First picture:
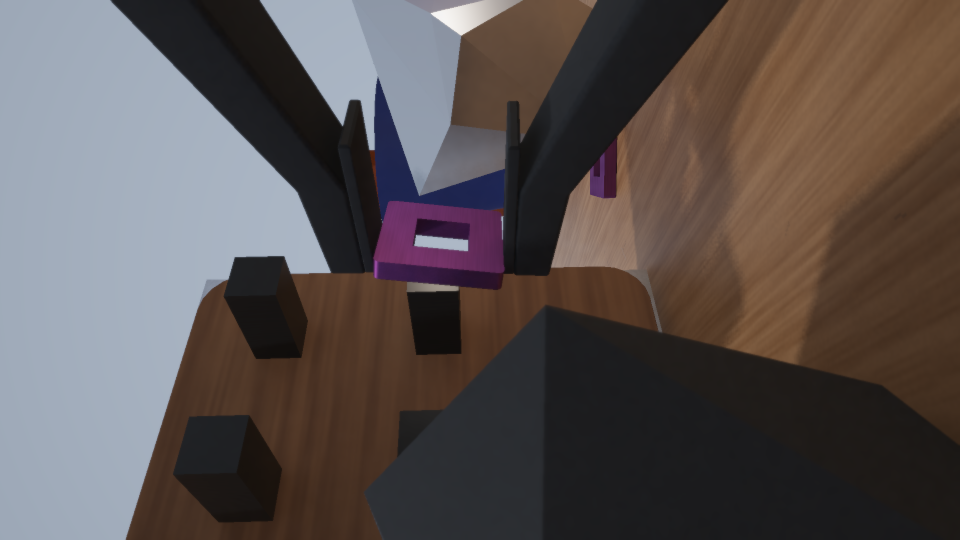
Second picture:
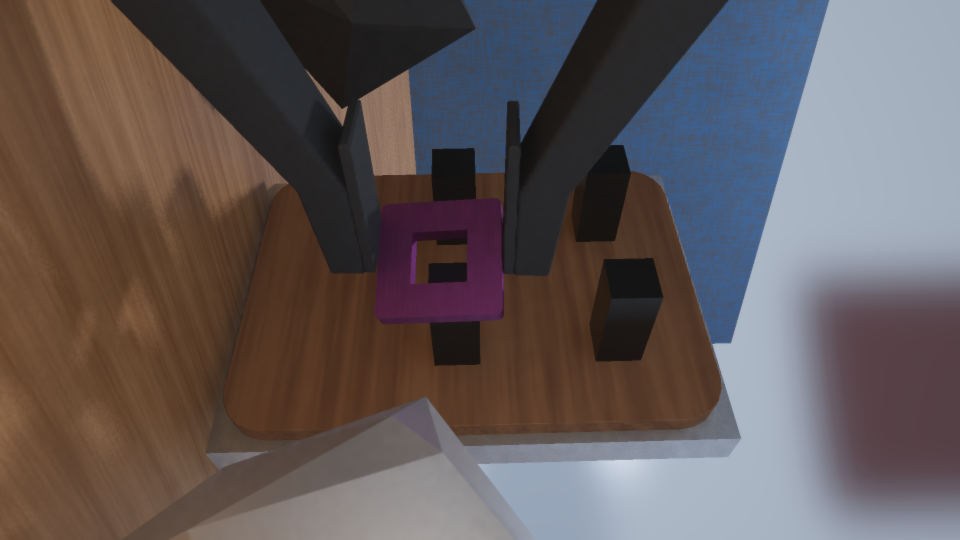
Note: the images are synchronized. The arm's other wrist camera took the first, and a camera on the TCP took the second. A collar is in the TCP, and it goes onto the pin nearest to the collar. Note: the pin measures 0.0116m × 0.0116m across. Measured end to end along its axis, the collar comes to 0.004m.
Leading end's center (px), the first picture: [440, 251]
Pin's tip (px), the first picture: [432, 271]
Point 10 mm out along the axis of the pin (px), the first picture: [430, 242]
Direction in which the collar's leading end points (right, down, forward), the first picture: [-0.11, 0.83, 0.55]
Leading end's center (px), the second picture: [442, 264]
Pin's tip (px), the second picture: [453, 282]
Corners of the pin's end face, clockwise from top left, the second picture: [428, 263], [478, 262], [479, 302], [427, 303]
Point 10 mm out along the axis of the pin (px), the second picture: [452, 253]
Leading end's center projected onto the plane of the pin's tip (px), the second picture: [444, 283]
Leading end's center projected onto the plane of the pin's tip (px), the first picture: [442, 270]
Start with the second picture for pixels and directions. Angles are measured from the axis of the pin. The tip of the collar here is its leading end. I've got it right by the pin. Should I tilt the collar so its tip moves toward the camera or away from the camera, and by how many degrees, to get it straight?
Tip toward the camera, 16.6°
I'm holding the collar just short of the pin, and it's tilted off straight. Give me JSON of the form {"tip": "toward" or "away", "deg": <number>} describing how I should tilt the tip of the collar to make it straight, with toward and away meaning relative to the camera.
{"tip": "toward", "deg": 16.6}
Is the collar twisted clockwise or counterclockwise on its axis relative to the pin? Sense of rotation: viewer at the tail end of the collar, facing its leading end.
Clockwise
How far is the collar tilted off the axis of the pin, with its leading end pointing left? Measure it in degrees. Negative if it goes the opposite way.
-8.0
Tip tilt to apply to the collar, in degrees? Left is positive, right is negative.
+8.0°
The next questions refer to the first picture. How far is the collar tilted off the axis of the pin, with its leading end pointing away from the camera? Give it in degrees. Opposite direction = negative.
-16.4
